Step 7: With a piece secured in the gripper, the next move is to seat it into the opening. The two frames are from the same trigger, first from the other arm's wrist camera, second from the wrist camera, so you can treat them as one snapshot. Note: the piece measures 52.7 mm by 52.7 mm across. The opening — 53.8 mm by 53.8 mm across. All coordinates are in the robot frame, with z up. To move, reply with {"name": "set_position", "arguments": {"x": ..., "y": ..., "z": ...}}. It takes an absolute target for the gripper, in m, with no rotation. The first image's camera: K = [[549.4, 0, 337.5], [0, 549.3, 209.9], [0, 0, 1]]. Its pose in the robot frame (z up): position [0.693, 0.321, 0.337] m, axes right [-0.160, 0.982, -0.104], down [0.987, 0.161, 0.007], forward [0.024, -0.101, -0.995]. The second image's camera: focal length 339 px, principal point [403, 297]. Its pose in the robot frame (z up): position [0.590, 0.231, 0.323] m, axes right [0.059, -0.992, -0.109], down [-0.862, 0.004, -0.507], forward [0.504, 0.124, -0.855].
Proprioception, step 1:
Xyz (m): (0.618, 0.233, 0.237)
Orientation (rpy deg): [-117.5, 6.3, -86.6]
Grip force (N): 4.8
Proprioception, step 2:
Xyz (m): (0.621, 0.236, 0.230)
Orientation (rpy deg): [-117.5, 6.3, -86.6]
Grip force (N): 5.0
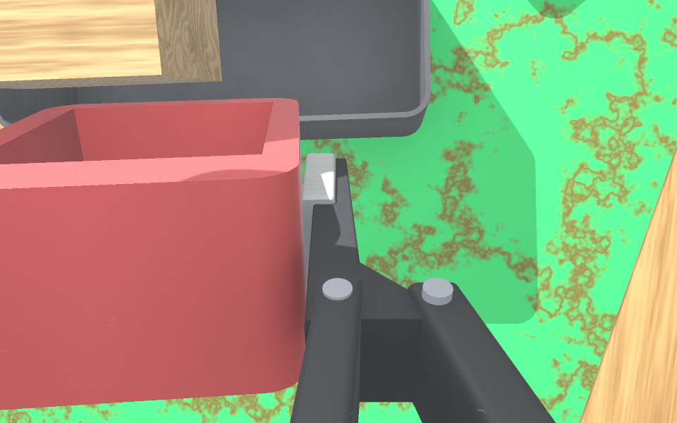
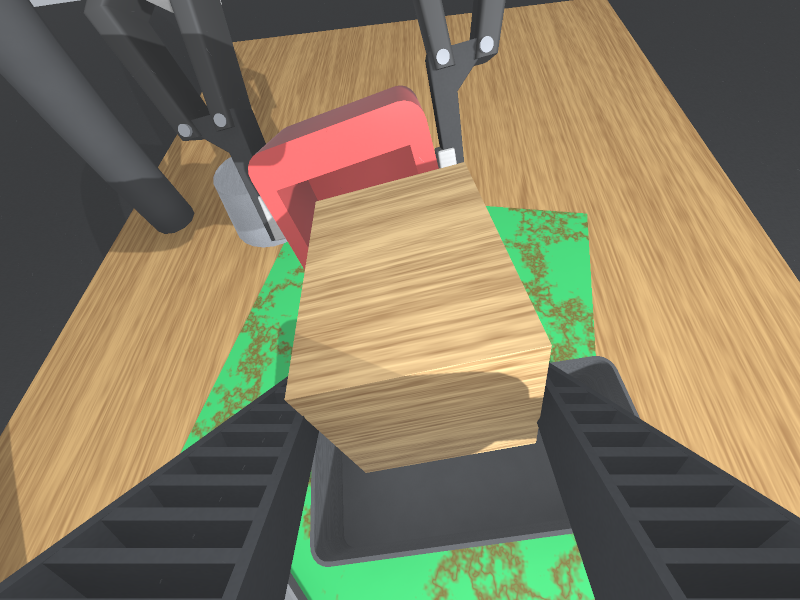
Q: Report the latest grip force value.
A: 5.0 N

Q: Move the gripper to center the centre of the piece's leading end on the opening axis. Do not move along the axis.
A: {"name": "set_position", "arguments": {"x": 0.620, "y": 0.251, "z": 0.232}}

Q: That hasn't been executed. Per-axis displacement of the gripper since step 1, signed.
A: (0.003, 0.003, -0.007)
